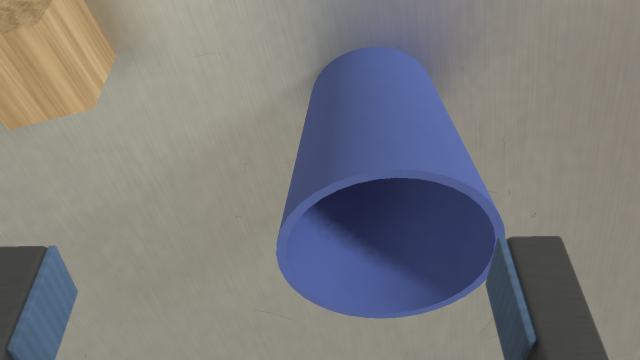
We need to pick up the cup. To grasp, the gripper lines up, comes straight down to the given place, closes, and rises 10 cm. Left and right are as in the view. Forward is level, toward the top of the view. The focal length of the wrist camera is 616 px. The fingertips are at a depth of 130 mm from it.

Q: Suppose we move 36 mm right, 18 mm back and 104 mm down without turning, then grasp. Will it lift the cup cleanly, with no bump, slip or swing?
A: No.

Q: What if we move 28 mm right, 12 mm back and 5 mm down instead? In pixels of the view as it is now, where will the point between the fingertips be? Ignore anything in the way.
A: (402, 280)

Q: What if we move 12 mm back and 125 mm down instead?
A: (293, 20)
